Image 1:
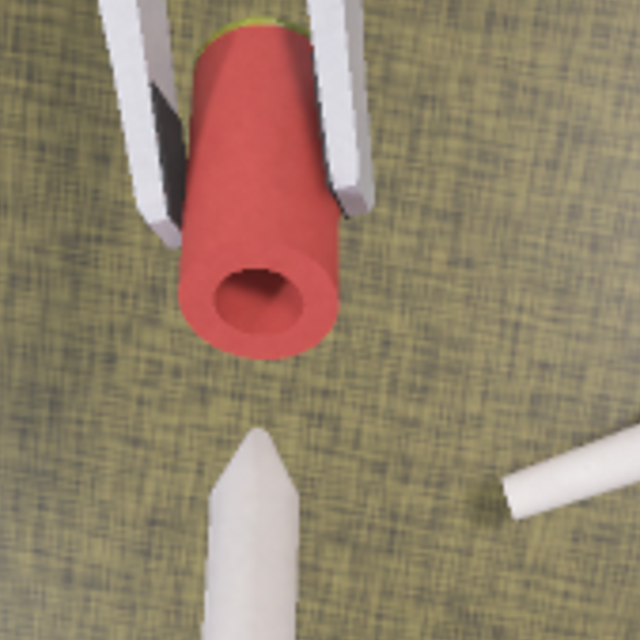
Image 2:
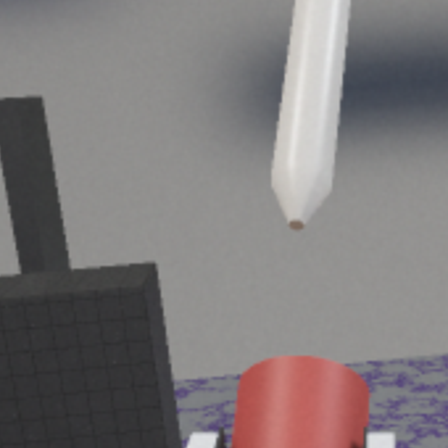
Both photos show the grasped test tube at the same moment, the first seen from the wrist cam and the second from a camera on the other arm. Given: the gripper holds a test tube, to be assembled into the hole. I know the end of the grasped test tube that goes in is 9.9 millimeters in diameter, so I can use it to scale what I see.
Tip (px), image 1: (258, 435)
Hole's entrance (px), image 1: (258, 302)
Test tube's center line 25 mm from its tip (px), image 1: (249, 623)
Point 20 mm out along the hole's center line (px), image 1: (253, 430)
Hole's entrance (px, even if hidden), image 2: (304, 392)
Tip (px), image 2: (296, 225)
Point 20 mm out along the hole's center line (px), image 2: (313, 286)
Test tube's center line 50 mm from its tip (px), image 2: (321, 14)
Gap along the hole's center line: 27 mm
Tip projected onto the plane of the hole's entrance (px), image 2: (282, 367)
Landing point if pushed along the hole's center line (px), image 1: (265, 258)

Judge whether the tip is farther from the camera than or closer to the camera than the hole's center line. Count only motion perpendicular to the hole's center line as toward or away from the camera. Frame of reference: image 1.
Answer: Closer

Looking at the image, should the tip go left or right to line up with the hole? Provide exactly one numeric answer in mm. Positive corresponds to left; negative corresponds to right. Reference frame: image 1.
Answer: 1
